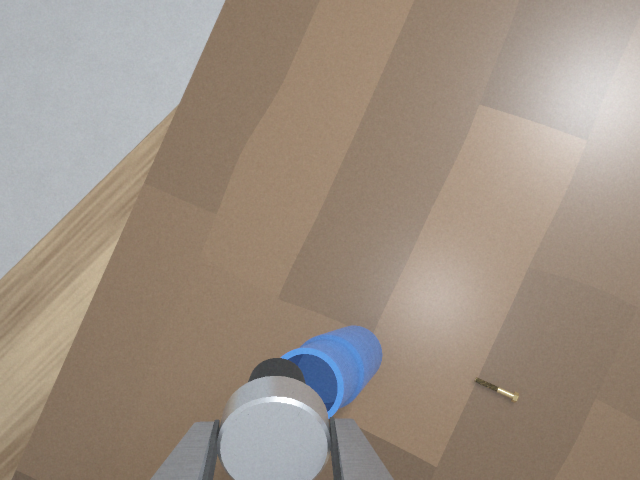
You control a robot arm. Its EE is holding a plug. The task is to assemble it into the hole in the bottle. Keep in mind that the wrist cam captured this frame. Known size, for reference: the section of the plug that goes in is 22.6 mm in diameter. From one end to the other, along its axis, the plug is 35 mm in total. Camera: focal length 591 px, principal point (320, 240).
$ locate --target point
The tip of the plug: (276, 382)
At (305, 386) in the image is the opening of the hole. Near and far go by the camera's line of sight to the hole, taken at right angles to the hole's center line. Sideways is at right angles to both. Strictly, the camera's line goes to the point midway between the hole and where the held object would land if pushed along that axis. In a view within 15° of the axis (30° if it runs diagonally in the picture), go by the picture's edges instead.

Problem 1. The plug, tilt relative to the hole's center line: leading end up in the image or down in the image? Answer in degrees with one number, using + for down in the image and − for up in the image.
-26
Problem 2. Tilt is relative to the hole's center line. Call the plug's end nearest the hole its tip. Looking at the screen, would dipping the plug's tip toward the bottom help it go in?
Yes
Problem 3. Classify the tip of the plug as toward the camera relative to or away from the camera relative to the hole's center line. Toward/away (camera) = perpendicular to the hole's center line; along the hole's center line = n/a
away
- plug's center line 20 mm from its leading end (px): (275, 417)
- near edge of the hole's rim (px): (333, 370)
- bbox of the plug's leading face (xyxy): [249, 357, 304, 406]
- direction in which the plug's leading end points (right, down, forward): [-0.05, -0.29, 0.96]
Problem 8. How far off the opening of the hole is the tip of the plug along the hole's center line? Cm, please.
Hard to tell from nearly end-on: probably 0.40 to 2.70 cm. A look from the side would help.
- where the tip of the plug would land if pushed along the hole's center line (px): (285, 377)
